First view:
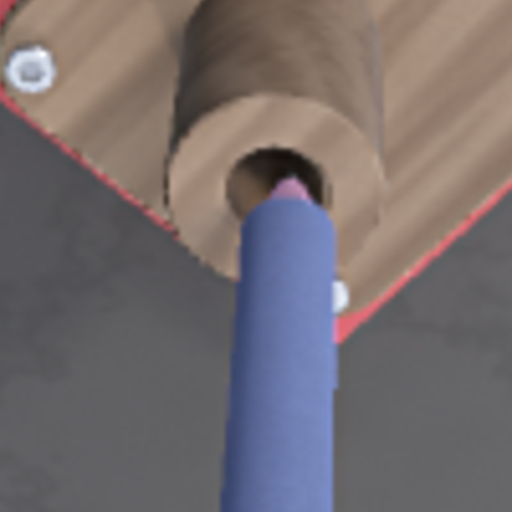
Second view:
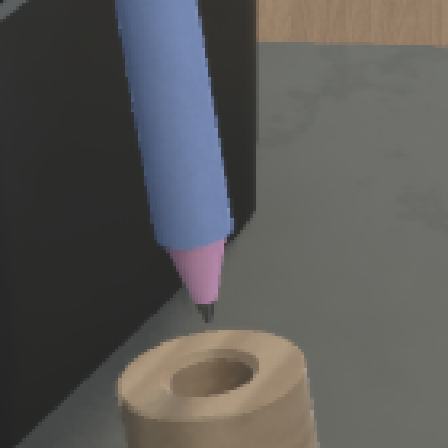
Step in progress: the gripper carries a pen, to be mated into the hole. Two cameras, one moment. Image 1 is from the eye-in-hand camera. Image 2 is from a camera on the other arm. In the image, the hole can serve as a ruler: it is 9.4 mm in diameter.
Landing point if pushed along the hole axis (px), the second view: [214, 352]
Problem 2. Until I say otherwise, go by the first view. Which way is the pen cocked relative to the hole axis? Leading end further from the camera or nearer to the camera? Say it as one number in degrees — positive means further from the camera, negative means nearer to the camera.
0
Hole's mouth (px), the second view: [209, 372]
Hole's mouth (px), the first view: [274, 194]
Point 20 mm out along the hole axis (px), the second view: [182, 210]
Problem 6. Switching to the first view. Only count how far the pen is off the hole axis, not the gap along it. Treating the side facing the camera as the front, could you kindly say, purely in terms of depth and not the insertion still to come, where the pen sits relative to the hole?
In front of it
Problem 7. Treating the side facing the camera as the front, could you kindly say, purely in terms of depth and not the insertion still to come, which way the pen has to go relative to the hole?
Toward the back
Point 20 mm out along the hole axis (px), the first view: [268, 307]
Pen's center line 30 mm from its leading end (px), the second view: [167, 74]
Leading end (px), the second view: [208, 321]
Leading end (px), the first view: [290, 176]
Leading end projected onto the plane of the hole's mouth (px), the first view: [291, 155]
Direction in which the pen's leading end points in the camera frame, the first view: [0.10, -0.52, 0.85]
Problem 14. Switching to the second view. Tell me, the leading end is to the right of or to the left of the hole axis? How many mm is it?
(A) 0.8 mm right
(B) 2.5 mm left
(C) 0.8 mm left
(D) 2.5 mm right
A
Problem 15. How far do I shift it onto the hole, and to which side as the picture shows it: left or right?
0.8 mm to the left
